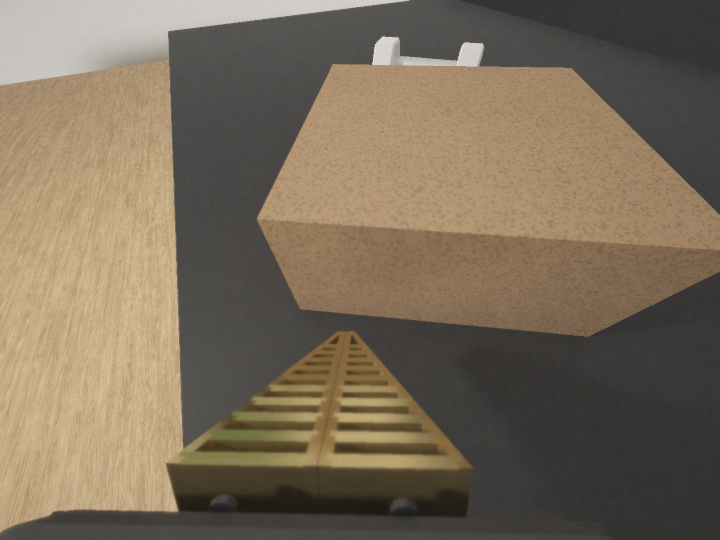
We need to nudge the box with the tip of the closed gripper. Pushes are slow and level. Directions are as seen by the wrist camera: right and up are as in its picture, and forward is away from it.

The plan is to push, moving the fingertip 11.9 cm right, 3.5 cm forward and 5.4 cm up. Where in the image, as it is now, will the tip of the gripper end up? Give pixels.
(529, 246)

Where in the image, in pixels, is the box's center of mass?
(443, 181)

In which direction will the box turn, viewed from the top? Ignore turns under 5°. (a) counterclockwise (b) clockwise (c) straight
a

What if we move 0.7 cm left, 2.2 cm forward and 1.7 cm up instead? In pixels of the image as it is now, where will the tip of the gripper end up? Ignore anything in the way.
(337, 305)

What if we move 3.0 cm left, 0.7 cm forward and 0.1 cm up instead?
(292, 337)
